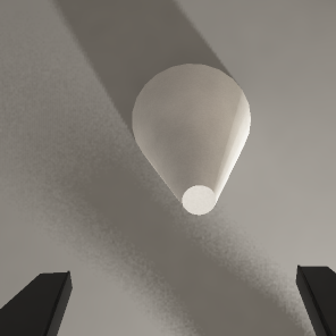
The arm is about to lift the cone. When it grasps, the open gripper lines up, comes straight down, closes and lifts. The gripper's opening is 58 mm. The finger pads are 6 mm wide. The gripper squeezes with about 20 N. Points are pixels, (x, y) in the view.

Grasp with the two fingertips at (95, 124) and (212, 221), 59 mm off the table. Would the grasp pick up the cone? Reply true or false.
false
